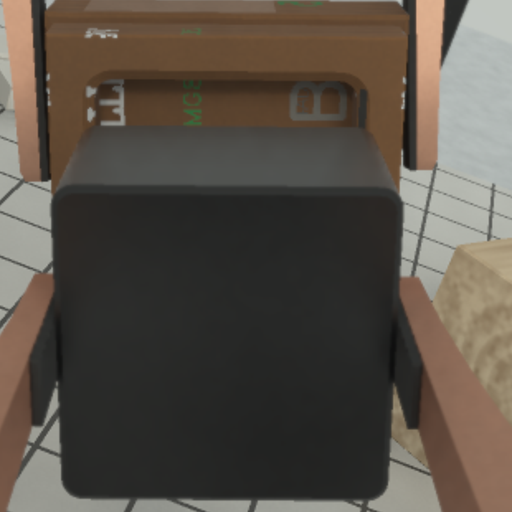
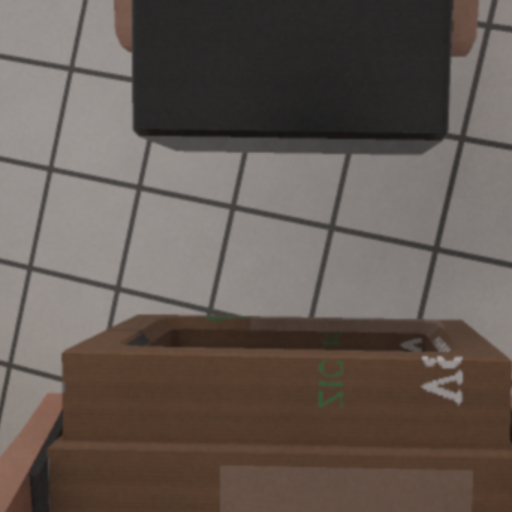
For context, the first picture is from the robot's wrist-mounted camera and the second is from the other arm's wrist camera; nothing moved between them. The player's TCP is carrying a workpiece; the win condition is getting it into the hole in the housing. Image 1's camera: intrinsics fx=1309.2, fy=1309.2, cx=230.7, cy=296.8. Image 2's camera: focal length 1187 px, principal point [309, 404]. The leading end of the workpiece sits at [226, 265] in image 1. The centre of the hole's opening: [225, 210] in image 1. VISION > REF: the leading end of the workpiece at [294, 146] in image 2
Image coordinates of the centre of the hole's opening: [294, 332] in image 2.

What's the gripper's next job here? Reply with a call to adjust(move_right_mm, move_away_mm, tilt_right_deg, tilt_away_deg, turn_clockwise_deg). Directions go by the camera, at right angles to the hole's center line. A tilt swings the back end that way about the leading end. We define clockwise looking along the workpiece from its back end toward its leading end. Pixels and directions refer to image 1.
adjust(-0.3, -0.1, 0, 0, 0)
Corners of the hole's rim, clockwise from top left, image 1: [92, 81], [359, 83], [348, 331], [99, 328]
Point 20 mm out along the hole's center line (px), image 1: [224, 253]
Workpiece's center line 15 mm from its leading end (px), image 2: [296, 29]
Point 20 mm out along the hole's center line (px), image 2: [296, 183]
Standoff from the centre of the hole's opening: 24.8 mm
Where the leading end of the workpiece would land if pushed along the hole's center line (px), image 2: [292, 332]
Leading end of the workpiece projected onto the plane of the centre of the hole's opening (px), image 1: [227, 211]
